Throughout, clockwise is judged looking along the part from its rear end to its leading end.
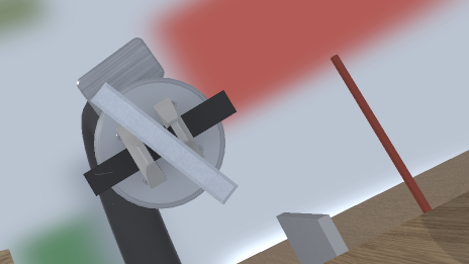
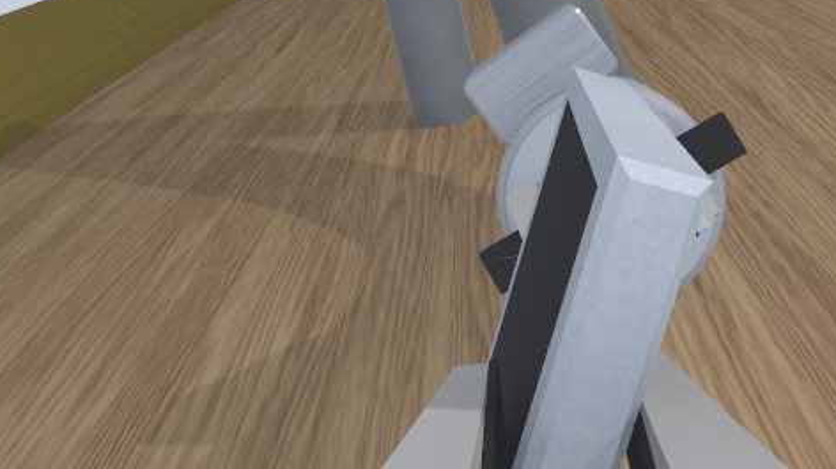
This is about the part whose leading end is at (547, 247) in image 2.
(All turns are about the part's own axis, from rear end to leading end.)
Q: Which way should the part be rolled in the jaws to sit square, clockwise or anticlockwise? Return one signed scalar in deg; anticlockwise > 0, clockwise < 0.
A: 21.0
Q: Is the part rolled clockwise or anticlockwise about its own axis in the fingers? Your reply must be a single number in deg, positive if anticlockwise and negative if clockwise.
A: -21.0
